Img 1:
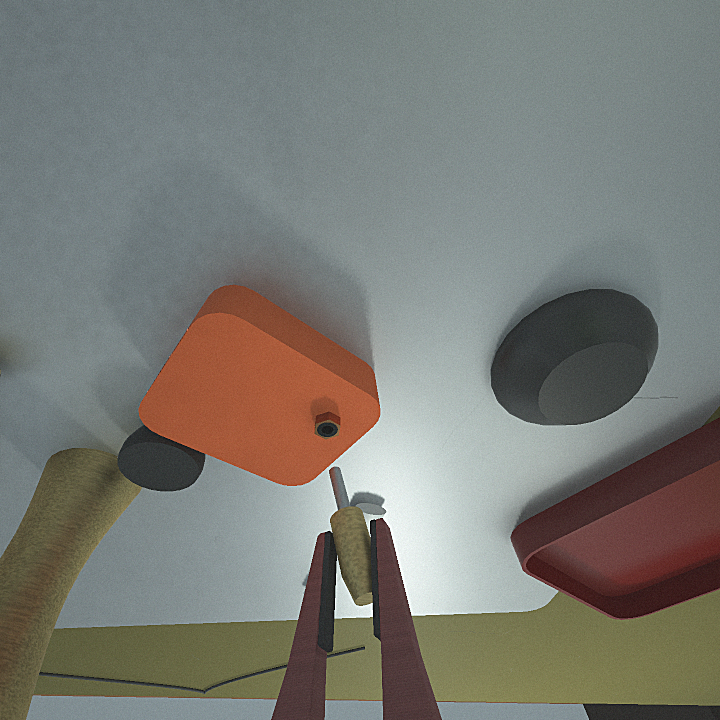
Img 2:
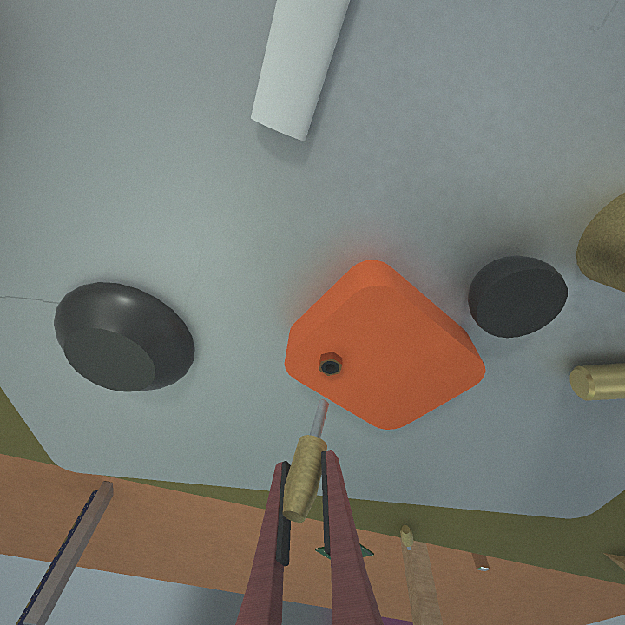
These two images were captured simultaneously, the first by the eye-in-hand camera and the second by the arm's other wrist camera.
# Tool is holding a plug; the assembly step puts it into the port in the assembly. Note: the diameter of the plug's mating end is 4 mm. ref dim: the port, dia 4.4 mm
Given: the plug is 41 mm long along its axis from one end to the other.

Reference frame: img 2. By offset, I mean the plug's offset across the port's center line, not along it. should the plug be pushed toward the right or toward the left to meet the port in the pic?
toward the right
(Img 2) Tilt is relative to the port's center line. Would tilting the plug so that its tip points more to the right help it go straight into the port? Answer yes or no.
no
